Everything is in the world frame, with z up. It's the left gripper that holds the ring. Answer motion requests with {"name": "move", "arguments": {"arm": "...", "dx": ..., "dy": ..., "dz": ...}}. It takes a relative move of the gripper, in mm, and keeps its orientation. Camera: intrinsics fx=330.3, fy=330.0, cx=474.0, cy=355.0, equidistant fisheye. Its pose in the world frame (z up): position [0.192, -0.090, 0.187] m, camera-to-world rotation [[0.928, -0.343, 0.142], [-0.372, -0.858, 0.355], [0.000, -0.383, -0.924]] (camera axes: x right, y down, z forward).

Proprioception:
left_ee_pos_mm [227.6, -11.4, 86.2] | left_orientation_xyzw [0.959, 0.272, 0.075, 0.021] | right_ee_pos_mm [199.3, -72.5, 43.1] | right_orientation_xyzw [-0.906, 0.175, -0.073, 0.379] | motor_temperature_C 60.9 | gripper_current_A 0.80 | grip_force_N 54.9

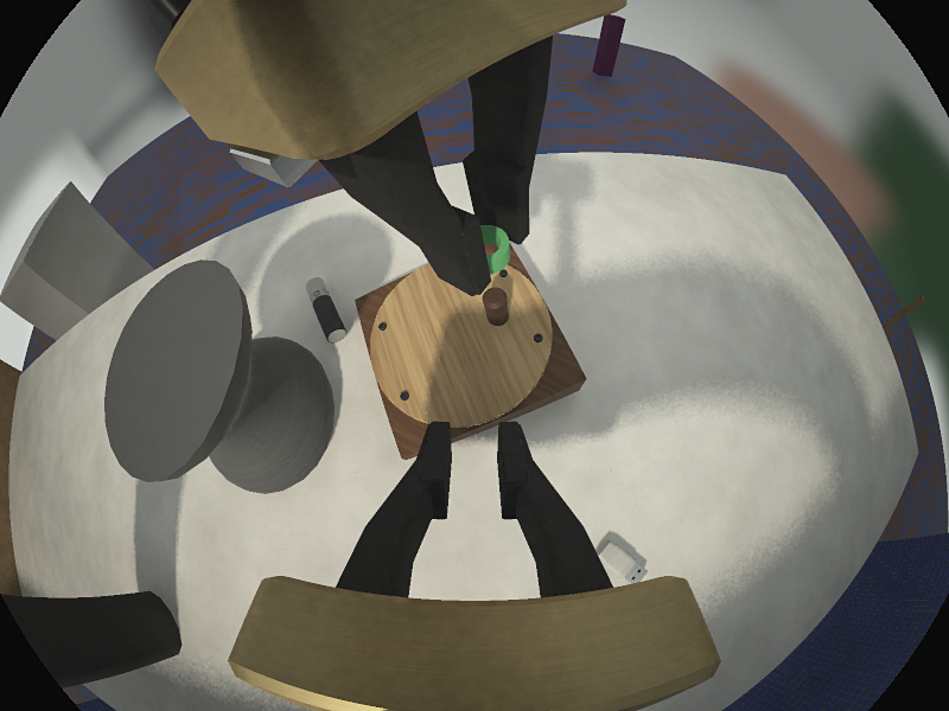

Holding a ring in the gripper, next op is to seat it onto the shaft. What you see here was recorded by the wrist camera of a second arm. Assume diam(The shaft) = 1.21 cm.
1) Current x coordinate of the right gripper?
199.3

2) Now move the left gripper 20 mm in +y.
{"name": "move", "arguments": {"arm": "left", "dx": 0.0, "dy": 20.0, "dz": 0.0}}

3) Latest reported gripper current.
0.80 A

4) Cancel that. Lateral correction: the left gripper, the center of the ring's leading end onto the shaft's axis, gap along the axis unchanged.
{"name": "move", "arguments": {"arm": "left", "dx": 0.0, "dy": 0.0, "dz": 0.0}}
